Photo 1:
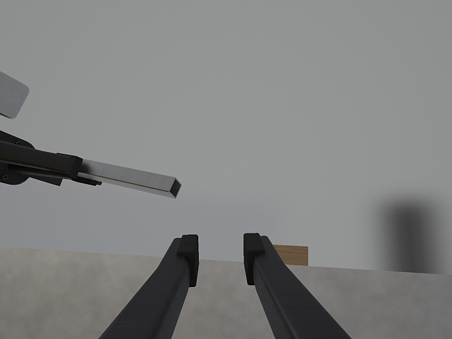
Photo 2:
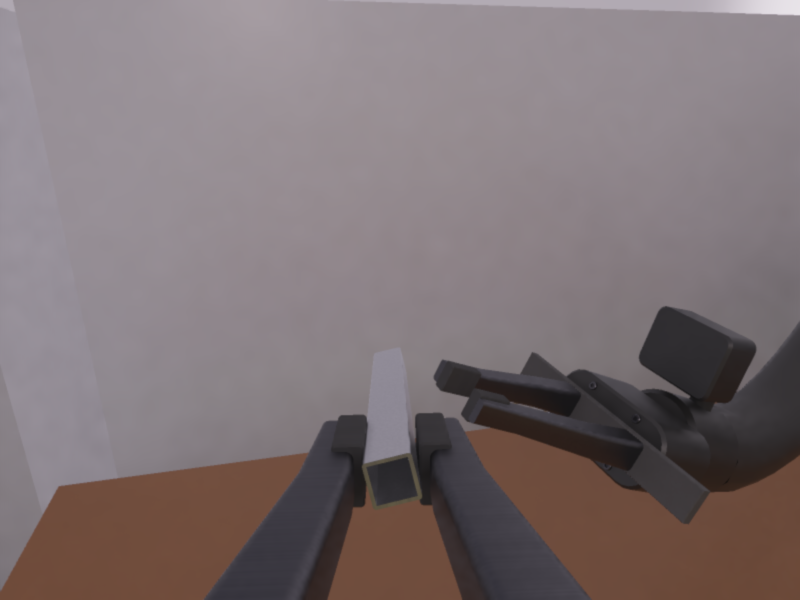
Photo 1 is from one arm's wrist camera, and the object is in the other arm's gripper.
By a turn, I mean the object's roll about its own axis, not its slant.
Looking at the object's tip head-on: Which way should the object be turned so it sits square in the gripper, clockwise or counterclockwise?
Counterclockwise
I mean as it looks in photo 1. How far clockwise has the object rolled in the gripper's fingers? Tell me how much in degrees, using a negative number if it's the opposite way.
13
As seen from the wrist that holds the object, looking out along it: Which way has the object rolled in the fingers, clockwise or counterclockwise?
Counterclockwise
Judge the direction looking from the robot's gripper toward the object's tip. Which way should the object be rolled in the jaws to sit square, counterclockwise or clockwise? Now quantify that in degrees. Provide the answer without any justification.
Clockwise, 13°
